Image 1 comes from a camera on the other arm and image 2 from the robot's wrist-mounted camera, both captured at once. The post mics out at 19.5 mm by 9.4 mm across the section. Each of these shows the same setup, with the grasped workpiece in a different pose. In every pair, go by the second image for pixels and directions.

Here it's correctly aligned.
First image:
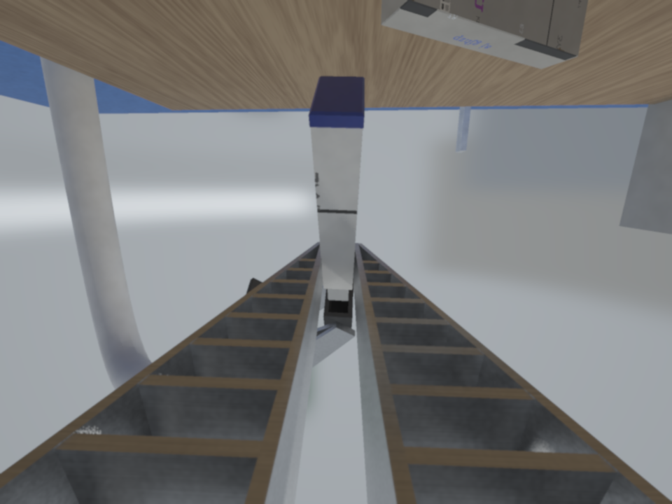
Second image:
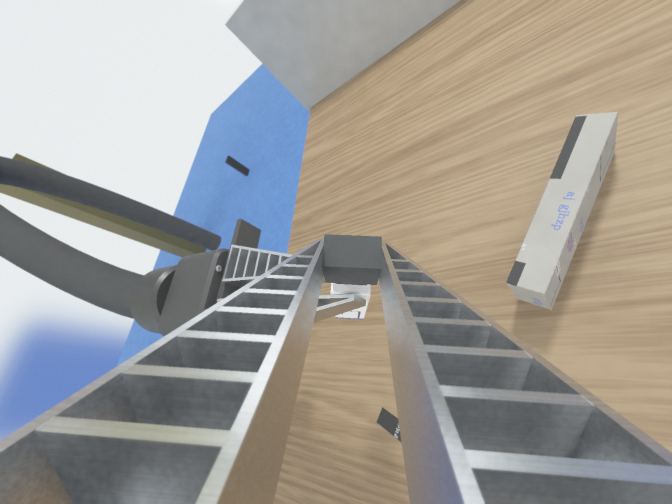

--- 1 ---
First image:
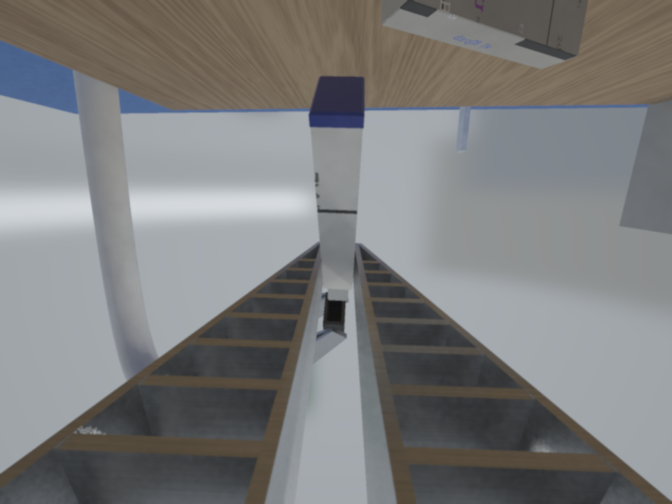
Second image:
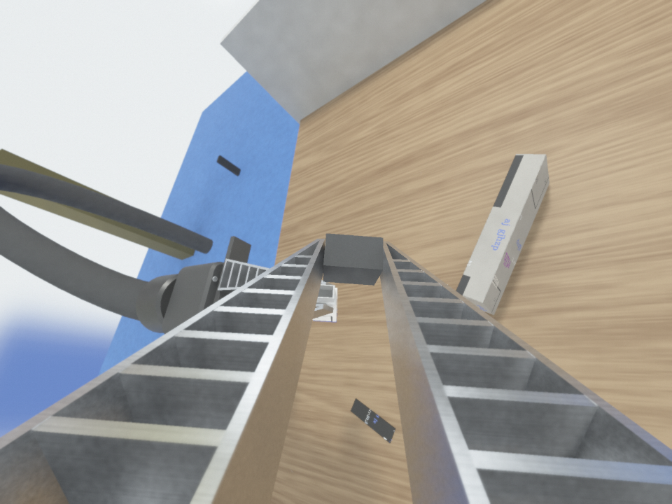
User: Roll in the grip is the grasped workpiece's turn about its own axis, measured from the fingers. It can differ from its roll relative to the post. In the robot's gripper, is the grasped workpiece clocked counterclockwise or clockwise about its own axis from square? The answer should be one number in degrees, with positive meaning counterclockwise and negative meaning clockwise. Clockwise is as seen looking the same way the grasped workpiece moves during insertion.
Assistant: 0
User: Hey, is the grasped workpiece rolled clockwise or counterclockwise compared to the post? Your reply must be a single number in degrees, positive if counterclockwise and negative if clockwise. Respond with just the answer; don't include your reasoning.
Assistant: 0
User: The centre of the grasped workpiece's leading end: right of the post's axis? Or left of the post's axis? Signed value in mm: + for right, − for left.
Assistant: 17.4
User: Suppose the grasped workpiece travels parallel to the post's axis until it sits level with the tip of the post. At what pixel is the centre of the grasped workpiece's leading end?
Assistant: (345, 298)

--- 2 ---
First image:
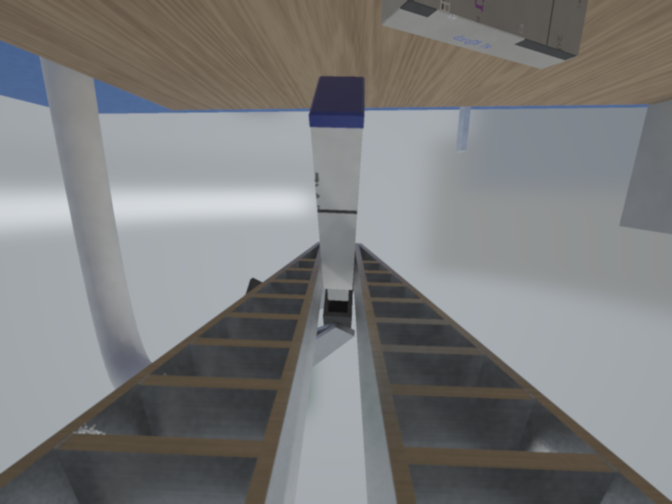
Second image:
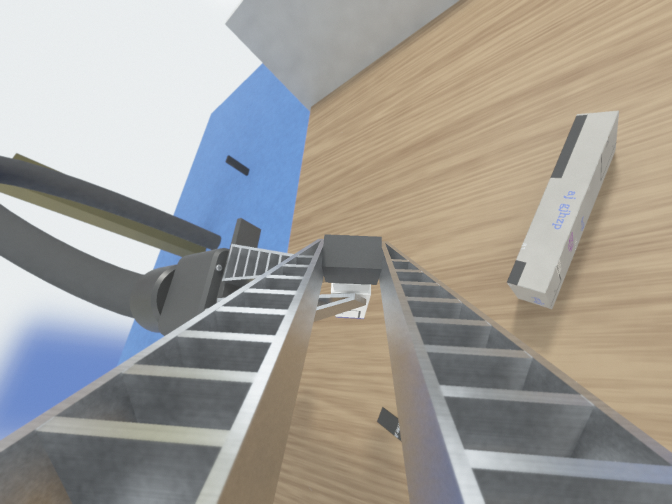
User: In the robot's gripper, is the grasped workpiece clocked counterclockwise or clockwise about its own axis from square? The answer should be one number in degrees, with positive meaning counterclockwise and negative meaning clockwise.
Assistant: 0
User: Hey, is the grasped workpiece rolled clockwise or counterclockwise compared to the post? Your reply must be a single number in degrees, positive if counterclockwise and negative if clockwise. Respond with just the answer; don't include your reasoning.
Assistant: 0
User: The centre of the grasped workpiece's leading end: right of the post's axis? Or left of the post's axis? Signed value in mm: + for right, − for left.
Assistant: -0.1
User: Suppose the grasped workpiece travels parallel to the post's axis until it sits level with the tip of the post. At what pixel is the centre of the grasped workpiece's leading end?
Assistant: (351, 276)

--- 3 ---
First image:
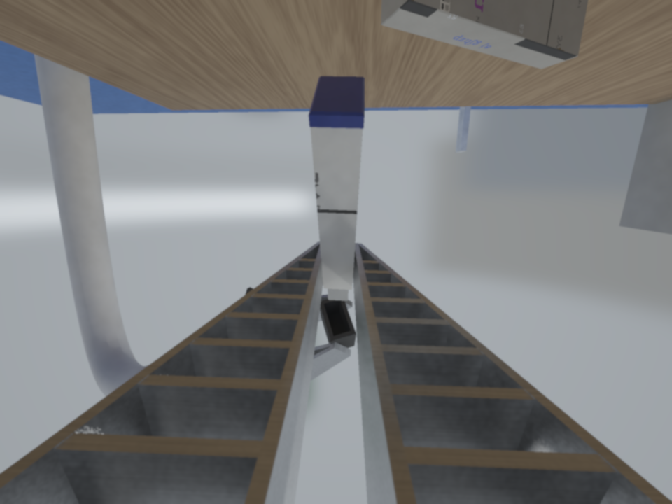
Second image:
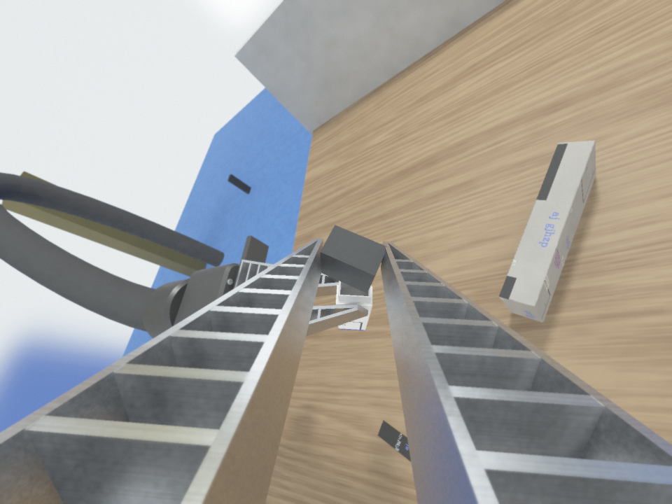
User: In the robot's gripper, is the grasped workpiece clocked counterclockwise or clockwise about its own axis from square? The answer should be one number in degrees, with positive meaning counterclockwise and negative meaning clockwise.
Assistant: -21
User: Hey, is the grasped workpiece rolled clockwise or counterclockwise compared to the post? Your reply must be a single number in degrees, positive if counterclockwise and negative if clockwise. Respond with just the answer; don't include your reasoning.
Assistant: -21
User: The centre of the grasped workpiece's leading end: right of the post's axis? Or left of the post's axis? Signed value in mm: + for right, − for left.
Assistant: -3.4
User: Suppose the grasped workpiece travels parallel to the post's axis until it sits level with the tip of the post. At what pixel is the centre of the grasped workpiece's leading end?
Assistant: (348, 290)

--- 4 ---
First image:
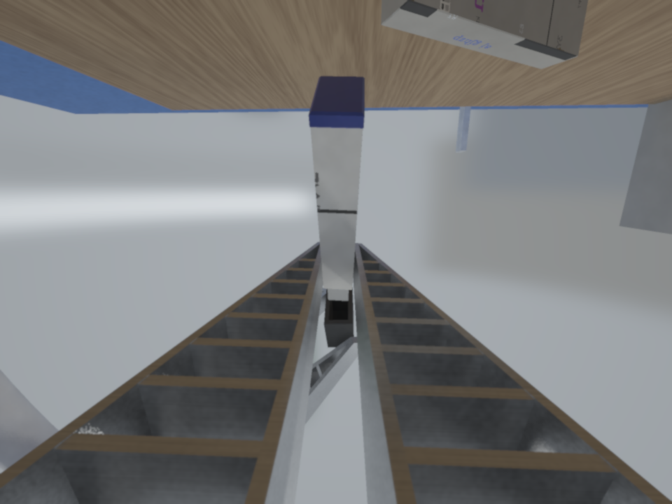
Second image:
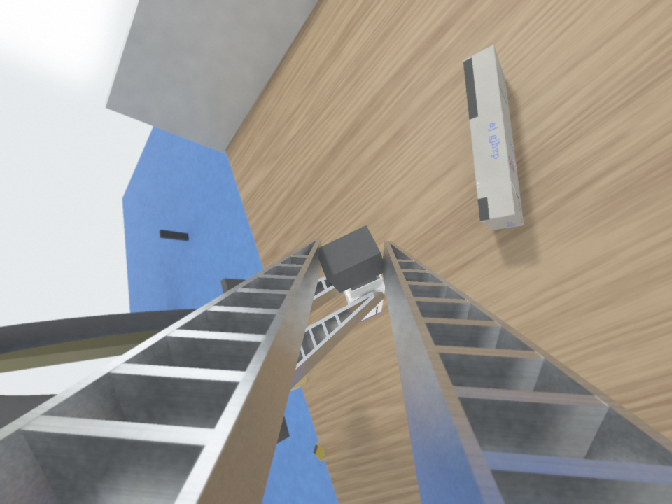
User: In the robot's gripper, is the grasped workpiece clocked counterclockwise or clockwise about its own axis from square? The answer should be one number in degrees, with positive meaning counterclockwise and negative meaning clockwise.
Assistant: 25
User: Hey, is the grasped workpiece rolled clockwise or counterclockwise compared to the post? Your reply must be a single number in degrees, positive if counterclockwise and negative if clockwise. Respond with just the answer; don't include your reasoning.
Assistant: -2
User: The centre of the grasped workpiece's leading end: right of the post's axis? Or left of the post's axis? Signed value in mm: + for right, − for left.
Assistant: -2.3
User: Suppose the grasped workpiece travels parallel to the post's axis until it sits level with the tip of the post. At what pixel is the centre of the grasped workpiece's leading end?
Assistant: (358, 280)

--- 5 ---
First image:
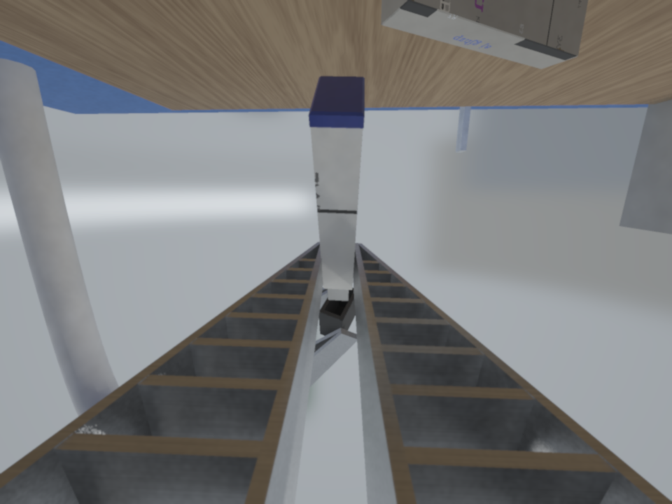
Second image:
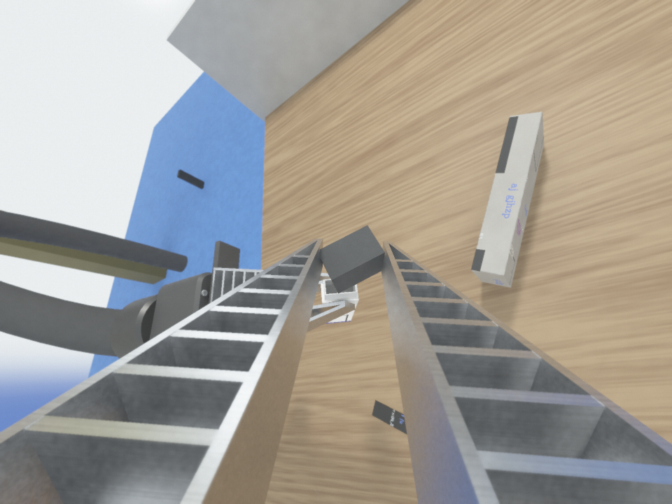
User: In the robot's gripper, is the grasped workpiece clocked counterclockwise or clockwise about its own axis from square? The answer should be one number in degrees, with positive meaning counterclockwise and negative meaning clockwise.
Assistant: 30
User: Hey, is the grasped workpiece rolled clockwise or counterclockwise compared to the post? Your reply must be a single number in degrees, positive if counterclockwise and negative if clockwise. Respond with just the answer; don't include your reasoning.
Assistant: 21
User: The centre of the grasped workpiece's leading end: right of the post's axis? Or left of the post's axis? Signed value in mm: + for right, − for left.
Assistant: 5.8
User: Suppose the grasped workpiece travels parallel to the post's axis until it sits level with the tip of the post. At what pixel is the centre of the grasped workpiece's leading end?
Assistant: (350, 285)
